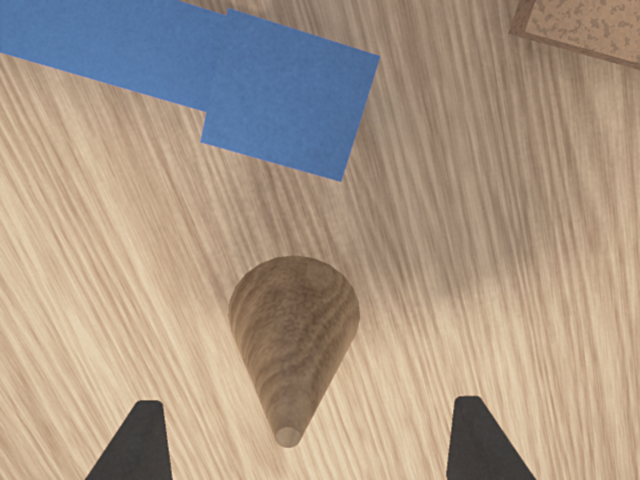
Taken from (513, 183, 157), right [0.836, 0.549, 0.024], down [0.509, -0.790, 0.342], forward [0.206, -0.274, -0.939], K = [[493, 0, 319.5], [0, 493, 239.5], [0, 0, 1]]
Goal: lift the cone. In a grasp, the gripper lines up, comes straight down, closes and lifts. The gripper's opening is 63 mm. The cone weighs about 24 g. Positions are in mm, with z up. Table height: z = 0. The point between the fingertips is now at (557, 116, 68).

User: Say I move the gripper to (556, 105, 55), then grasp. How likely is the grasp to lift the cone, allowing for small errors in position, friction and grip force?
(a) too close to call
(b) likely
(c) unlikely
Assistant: b

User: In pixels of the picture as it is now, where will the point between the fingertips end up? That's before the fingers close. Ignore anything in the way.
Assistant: (281, 428)

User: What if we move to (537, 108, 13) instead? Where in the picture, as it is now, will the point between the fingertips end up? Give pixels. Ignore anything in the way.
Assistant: (244, 308)

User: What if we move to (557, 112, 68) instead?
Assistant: (299, 454)
